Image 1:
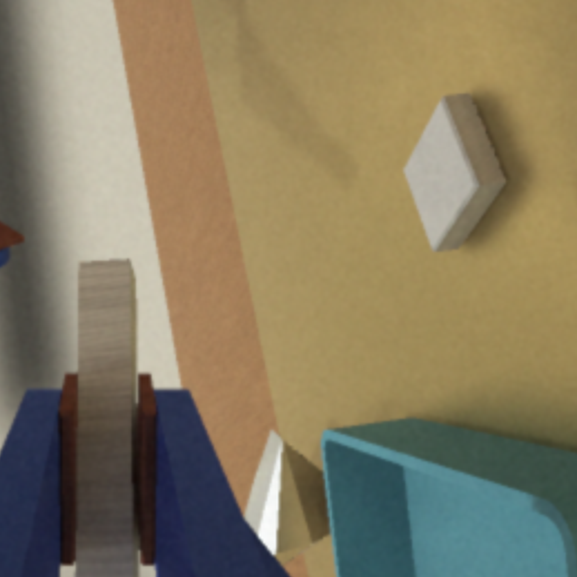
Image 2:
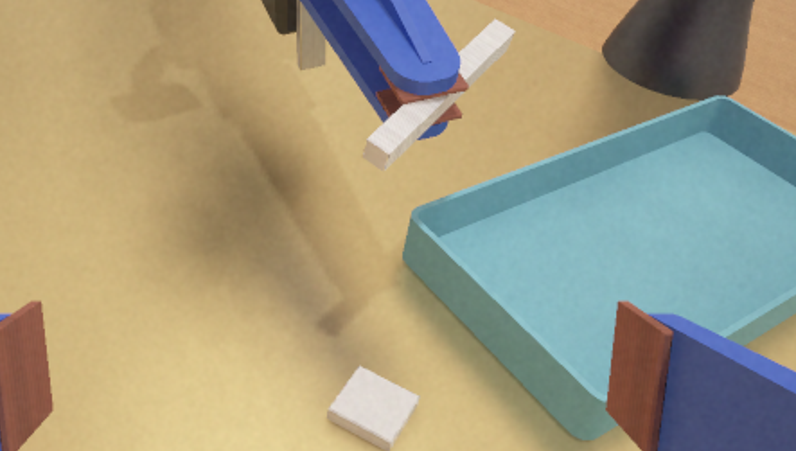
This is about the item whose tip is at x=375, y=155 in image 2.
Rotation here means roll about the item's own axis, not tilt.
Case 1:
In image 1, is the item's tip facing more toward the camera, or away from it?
Away

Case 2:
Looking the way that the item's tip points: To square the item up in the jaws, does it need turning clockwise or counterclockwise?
Clockwise
